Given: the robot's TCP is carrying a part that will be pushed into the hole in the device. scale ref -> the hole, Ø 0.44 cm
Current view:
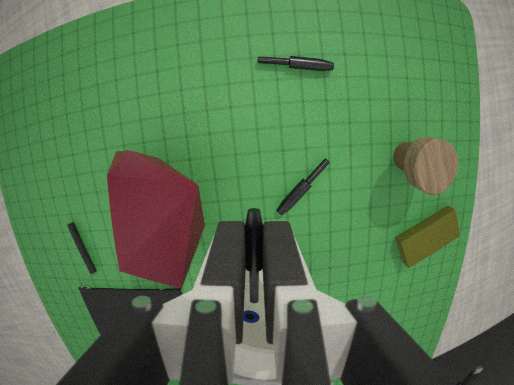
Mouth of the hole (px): x=250, y=316
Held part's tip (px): x=254, y=301
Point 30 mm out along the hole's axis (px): x=260, y=262
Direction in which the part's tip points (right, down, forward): [-0.01, 0.96, 0.28]
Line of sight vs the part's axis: 51.5 degrees
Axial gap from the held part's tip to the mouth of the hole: 10.2 mm
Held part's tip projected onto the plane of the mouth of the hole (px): x=250, y=318
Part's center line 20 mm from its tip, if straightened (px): x=261, y=263

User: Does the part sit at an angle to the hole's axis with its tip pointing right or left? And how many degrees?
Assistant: 9.0 degrees right

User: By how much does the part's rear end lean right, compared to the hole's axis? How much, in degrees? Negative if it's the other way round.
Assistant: -9.0

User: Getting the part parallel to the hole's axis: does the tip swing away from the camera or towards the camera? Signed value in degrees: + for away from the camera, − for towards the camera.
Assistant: -1.2

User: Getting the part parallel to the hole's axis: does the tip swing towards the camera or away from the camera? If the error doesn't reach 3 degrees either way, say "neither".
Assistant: neither

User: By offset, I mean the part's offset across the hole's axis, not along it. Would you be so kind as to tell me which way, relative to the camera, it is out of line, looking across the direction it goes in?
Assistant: Toward the camera

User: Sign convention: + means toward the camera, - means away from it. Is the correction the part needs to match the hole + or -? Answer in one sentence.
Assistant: The correction is -.
